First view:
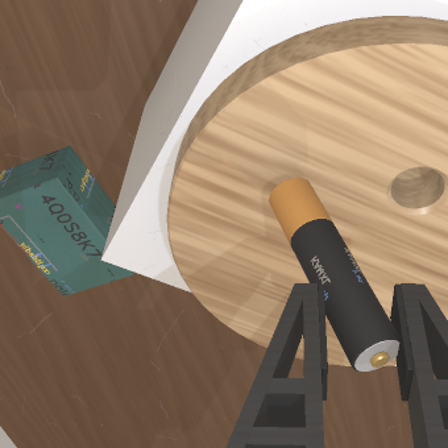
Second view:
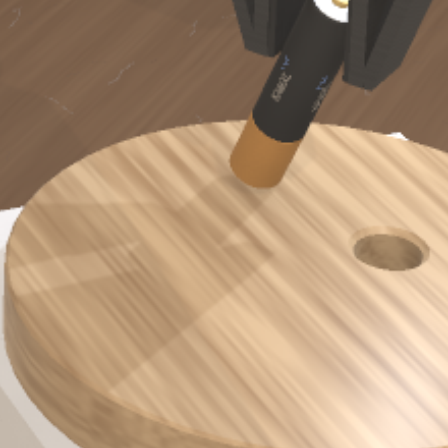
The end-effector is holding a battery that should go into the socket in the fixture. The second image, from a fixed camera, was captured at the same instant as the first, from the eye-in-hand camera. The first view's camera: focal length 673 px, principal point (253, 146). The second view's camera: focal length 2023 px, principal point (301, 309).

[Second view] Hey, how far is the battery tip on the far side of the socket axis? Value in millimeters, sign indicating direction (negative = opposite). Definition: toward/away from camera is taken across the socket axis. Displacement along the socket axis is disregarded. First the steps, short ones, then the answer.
The second view: leading end at (255, 168), socket at (388, 247)
The first view: leading end at (289, 193), socket at (418, 191)
Let g be the gap along the axis, d the offset away from the second view's camera, and s the offset to the right in the second view
s ≈ -25.9 mm
In the second view it looks 10.9 mm out along the axis: 0.85 g + 0.52 d + 0.02 s = 10.9
In the first view it looks -6.5 mm out along the axis: 0.66 g - 0.74 d - 0.12 s = -6.5
Solving: g = 3.6 mm, d = 16.2 mm
Final answer: +16.2
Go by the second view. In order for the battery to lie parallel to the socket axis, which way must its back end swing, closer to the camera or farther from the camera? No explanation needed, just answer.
farther
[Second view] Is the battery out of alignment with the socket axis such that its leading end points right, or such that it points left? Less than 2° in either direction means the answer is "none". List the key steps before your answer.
Leading end at (255, 168)
30 mm back along its center line: (311, 57)
If it were straight, that would be at (271, 21)
The difference has a component of 45.4 px right
At about 5.7 px/mm, that's 45.4 / 5.7 = 8.0 mm
Its back end leans asin(8.0 / 30) = 15° that way, so its leading end points left
Final answer: left
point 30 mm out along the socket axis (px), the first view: (444, 288)
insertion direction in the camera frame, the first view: [0.02, -0.59, 0.81]
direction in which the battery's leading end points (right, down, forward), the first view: [-0.34, -0.64, 0.69]
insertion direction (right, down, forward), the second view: [-0.10, 0.83, 0.56]
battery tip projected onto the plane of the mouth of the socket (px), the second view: (253, 184)
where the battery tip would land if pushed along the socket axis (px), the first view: (289, 183)
